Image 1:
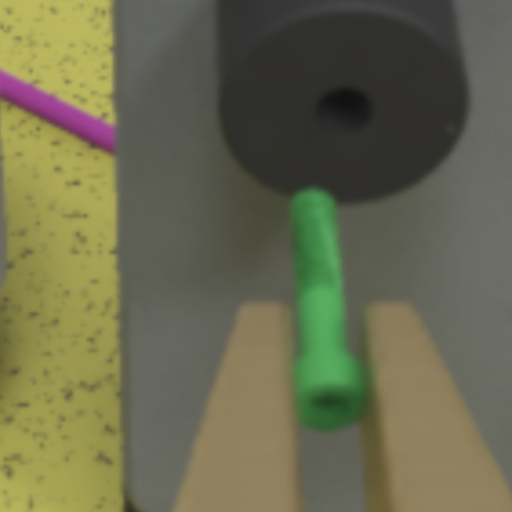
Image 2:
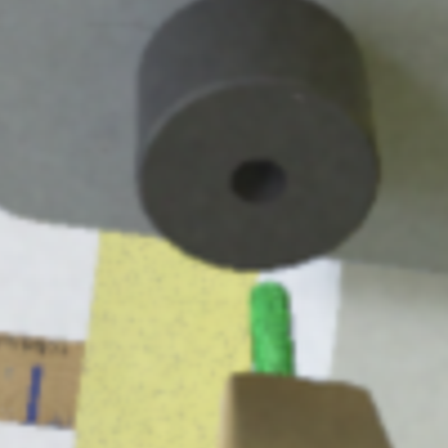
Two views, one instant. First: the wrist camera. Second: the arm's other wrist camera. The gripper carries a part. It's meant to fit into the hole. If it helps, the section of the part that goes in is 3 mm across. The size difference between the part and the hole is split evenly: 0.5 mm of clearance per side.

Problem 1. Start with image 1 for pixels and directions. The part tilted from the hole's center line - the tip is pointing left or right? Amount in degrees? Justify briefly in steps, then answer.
Tip at [312, 207]
10 mm back along its center line: [320, 309]
If it were straight, that would be at [320, 308]
The difference has a component of 0.3 px right
At about 16.07 px/mm, that's 0.3 / 16.07 = 0.0 mm
Its tail end leans asin(0.0 / 10) = 0° that way
Answer: 0 degrees
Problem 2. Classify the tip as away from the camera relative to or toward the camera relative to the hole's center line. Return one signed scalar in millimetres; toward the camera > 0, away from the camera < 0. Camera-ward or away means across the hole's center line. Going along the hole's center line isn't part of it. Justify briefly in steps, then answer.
Image 1: tip at [312, 207], hole at [344, 111]
Image 2: tip at [268, 296], hole at [258, 181]
Let g be the gap along the axis, d the offset away from image 1's camera, and s the offset to the right in image 1
s ≈ -2.7 mm
In image 1 it looks 6.0 mm out along the axis: 0.6 g + 0.8 d + 0.01 s = 6.0
In image 2 it looks 0.2 mm across the axis (right is positive): 0.99 d + 0.12 s = 0.2
Solving: g = 9.3 mm, d = 0.5 mm
Answer: -0.5
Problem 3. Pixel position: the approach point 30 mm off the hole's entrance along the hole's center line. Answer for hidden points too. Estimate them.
[374, 417]
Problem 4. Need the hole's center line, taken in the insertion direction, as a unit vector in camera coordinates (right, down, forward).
[0.00, -0.67, 0.74]
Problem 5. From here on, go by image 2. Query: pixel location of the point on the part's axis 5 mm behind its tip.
[272, 344]
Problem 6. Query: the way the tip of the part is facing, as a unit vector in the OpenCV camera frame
[0.00, -0.68, 0.74]
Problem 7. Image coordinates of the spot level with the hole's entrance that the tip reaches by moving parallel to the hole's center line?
[263, 211]
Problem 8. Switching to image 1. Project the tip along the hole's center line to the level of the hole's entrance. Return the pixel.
[305, 121]
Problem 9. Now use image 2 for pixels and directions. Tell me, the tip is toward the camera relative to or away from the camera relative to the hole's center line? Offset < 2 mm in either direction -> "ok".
away
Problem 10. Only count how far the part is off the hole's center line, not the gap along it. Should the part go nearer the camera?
Yes
